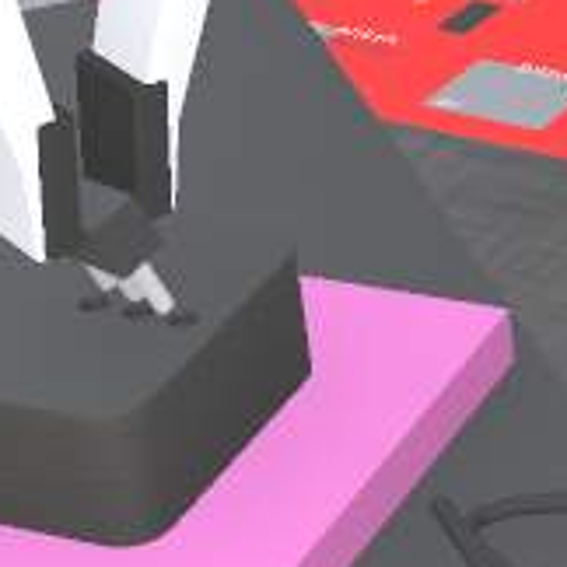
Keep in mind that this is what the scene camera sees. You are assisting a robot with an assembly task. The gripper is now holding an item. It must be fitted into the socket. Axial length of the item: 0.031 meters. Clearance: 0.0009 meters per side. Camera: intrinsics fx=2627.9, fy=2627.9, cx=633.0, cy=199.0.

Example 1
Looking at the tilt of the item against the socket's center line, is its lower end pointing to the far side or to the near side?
far side
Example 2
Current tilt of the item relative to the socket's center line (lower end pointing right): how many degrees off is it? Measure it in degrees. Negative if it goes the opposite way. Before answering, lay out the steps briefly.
Lower end at (137, 294)
20 mm back along its center line: (94, 233)
If it were straight, that would be at (124, 220)
The difference has a component of 31.6 px left
At about 4.43 px/mm, that's 31.6 / 4.43 = 7.1 mm
Its back end leans asin(7.1 / 20) = 21° that way, so its lower end points right
=> 21
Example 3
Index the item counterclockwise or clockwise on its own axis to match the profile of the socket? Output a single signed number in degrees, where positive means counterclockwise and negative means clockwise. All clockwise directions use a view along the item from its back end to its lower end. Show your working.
Across its lower end, its midline runs from (130, 301) to (143, 288)
Matched to the socket, that would run from (133, 301) to (141, 288)
So it's rolled about 23° clockwise
=> 23
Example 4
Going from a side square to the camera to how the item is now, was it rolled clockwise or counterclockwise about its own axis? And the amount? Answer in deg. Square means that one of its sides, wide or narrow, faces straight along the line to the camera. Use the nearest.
18 deg counterclockwise
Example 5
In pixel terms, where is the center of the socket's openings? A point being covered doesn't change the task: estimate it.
(138, 310)
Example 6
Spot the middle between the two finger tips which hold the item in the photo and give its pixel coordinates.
(82, 215)
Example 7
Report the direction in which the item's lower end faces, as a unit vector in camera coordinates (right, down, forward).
[0.38, 0.73, 0.57]
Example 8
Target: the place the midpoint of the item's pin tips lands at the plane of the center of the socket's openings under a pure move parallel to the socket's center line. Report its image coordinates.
(140, 311)
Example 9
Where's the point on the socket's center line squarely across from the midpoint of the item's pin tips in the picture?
(135, 294)
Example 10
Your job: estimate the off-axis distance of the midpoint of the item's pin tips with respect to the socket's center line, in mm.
0.4
